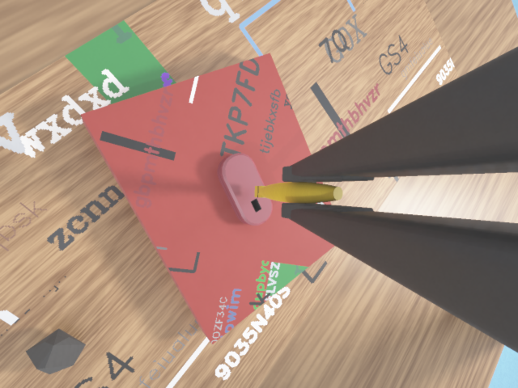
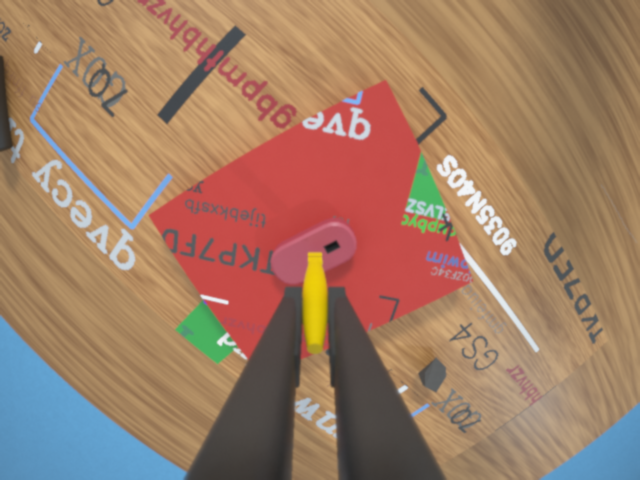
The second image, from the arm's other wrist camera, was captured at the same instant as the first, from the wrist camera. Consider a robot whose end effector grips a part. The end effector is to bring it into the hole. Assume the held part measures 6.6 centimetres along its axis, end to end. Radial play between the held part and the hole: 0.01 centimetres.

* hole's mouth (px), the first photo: [256, 205]
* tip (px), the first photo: [257, 191]
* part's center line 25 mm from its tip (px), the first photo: [279, 192]
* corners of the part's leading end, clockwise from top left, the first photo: [254, 185], [260, 186], [260, 197], [254, 197]
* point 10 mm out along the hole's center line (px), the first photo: [264, 205]
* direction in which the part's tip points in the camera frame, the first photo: [-0.43, -0.02, 0.90]
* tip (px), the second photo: [315, 256]
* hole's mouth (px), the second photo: [331, 247]
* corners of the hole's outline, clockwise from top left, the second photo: [323, 246], [336, 240], [340, 247], [327, 253]
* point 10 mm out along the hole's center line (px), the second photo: [332, 254]
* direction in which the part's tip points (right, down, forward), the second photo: [0.00, -0.40, 0.92]
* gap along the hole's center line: 6 mm
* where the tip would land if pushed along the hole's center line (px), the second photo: [315, 251]
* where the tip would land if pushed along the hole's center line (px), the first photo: [252, 191]
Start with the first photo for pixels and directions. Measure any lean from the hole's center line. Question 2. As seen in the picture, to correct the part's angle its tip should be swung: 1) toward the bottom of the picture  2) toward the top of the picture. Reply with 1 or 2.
1
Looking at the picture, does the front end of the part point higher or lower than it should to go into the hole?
higher
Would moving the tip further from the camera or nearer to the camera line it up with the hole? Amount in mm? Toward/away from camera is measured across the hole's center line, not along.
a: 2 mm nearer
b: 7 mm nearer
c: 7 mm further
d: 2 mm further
d
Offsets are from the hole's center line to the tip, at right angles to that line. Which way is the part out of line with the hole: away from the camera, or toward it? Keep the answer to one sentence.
It is out of line toward the camera.
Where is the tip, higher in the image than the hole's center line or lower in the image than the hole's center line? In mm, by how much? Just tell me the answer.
8 mm higher
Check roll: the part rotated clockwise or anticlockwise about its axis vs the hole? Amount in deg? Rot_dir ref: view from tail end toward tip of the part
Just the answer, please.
28° clockwise
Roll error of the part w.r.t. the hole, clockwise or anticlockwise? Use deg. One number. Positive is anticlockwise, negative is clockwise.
-28
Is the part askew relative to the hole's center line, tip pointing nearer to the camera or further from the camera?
further
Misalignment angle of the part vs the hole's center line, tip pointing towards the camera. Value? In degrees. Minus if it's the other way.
-3
